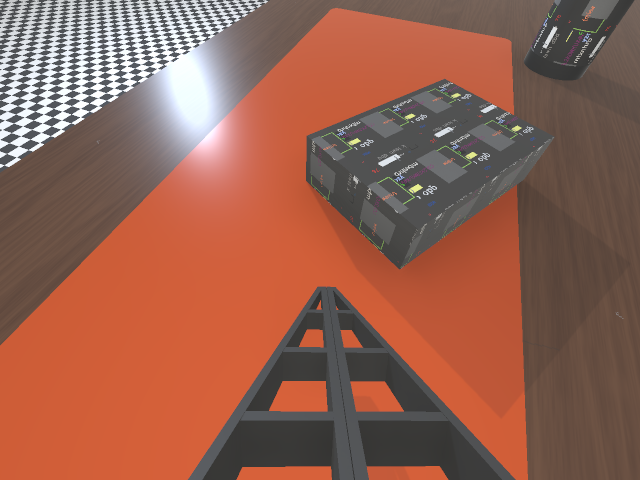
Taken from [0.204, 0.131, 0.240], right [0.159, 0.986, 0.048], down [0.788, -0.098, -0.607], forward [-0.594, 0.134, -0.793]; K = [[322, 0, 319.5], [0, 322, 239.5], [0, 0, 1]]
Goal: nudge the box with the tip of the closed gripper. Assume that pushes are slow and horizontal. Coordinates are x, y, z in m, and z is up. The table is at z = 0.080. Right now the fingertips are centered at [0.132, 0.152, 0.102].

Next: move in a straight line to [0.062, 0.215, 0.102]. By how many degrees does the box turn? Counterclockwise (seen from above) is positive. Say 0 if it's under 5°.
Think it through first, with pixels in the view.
The push goes from [326, 291] to [403, 182].
In the view, it goes mostly up.
The center of mass is at [425, 159].
The push's line passes through the center of mass.
Pushing up, through the center of mass, slides it with almost no turn.
Answer: 0
